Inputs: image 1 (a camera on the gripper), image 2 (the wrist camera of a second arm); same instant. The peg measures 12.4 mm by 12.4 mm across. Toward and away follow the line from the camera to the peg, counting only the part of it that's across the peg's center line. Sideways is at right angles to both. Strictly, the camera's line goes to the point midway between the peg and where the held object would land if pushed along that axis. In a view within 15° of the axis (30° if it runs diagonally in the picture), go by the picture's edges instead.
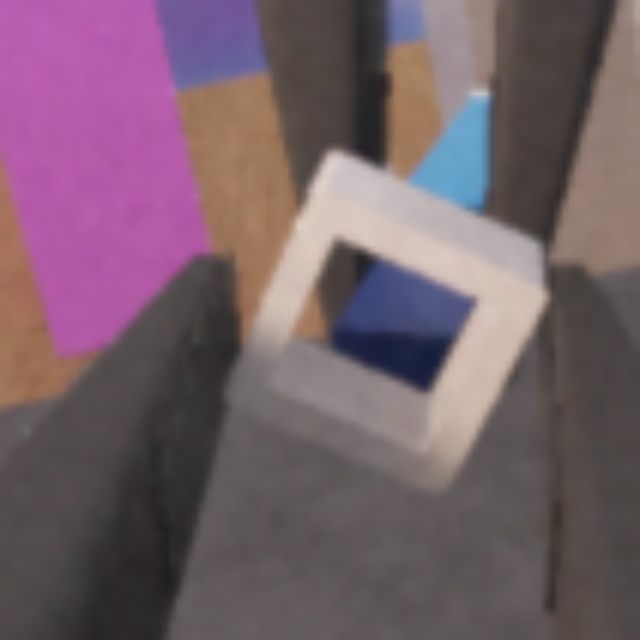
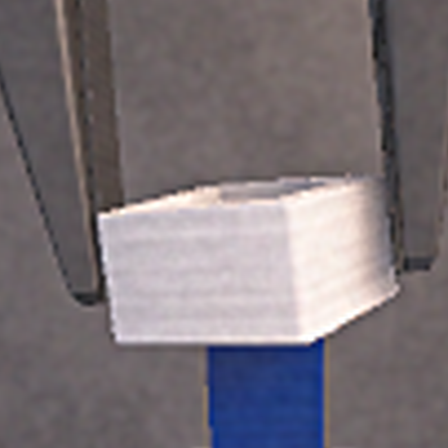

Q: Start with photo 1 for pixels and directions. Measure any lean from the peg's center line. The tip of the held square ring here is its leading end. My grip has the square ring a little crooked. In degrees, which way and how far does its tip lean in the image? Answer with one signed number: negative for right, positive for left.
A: 7°
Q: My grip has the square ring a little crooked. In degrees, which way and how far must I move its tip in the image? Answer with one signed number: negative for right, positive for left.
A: -7°
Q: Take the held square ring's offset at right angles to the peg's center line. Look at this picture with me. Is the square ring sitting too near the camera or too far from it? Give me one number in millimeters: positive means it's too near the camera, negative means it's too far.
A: +9.1 mm
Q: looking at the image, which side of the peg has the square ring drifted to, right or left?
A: left
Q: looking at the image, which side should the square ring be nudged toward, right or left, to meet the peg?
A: right
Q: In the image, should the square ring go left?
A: No
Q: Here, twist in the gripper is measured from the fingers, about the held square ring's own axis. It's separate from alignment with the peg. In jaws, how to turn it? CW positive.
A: -24°
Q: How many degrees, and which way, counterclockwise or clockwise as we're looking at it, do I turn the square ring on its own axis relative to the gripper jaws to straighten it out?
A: 24 degrees counterclockwise
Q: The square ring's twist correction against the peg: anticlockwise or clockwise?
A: The twist correction is anticlockwise.
